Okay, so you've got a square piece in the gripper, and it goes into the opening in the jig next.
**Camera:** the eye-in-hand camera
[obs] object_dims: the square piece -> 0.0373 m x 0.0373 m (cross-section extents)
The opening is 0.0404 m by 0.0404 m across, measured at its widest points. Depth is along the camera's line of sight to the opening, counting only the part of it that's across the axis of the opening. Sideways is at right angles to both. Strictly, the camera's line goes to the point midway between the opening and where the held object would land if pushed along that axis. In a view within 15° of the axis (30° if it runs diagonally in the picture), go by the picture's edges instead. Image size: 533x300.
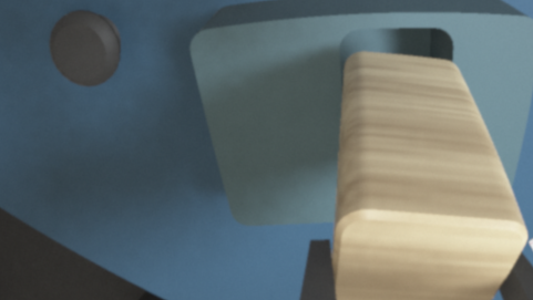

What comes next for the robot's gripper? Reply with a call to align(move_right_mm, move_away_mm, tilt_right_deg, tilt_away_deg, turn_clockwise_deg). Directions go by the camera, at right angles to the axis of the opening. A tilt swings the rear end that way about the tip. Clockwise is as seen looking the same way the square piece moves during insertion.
align(2.9, -1.9, 5, -1, -6)
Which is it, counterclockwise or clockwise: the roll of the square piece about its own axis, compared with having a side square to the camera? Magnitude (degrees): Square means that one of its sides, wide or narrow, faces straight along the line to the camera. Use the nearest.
16.3 degrees clockwise
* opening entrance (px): (397,81)
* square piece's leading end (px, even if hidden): (397,104)
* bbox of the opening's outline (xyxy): [337, 27, 454, 132]
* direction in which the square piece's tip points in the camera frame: [0.12, -0.69, 0.72]
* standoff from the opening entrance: 13.2 mm
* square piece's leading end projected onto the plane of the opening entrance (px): (391,88)
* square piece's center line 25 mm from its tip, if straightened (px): (411,144)
